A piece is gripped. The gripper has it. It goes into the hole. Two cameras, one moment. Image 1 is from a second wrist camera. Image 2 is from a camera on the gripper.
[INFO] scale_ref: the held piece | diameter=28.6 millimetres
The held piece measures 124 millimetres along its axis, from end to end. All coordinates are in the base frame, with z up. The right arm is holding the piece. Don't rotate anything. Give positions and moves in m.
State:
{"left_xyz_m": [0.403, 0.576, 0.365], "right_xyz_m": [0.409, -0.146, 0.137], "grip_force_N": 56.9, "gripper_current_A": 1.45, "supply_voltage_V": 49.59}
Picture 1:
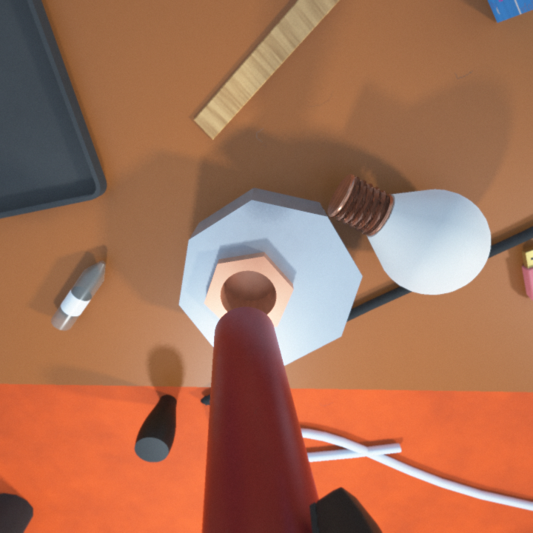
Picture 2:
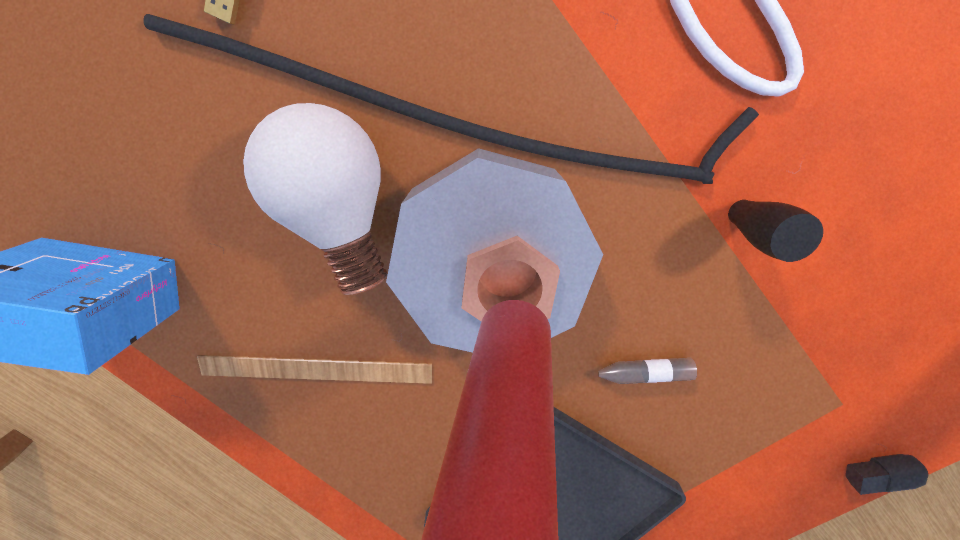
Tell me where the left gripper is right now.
[0.403, 0.576, 0.365]
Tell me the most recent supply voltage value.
49.59 V
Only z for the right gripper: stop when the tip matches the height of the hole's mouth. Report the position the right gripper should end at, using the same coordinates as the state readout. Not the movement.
[0.409, -0.146, 0.098]
